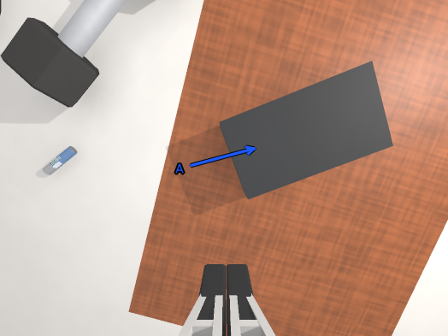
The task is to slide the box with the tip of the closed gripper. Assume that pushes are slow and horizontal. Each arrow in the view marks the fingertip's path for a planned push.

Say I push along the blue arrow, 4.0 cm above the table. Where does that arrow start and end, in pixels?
From (191, 165) to (253, 148)

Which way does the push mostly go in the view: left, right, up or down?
right

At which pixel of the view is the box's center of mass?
(298, 136)

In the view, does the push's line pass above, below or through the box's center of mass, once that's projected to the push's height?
Through it

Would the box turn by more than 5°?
No.
